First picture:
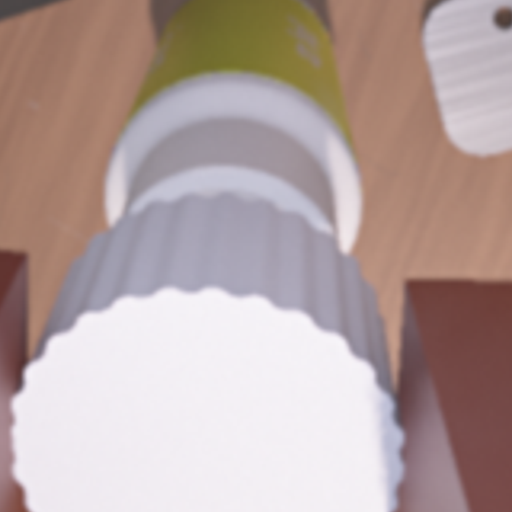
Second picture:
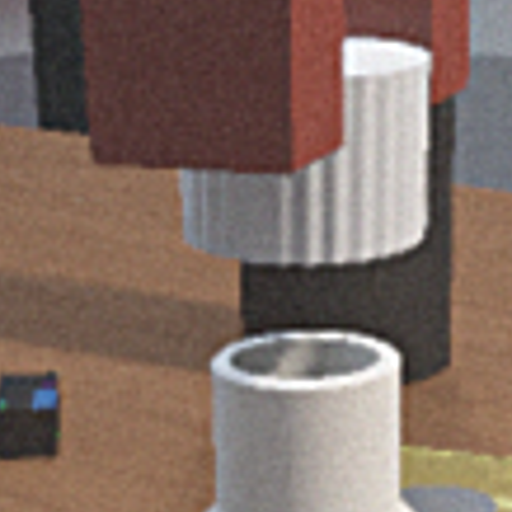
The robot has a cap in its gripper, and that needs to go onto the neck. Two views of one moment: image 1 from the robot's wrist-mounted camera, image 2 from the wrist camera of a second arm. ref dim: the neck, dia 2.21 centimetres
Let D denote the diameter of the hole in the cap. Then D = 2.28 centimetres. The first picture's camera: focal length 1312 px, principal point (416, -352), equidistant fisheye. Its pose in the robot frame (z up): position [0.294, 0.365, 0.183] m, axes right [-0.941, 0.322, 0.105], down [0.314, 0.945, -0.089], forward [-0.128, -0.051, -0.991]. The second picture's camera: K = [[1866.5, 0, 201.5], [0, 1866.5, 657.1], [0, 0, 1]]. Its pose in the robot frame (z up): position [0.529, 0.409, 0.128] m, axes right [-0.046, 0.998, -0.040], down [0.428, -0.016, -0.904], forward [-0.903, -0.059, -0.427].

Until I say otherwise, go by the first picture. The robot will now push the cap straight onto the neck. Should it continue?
Yes. It's lined up and straight, so guide it straight on.
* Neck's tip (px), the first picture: (226, 276)
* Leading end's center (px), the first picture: (219, 342)
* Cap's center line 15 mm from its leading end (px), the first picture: (209, 430)
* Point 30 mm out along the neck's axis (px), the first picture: (213, 427)
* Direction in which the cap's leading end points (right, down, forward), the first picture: [-0.09, 0.06, 0.99]
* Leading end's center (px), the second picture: (303, 233)
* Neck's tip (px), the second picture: (305, 357)
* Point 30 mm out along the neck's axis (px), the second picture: (300, 95)
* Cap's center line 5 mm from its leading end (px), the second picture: (303, 189)
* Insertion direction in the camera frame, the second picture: [0.04, 0.90, 0.43]
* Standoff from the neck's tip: 15 mm
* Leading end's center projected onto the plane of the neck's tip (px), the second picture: (305, 357)
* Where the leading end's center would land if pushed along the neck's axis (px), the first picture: (225, 277)
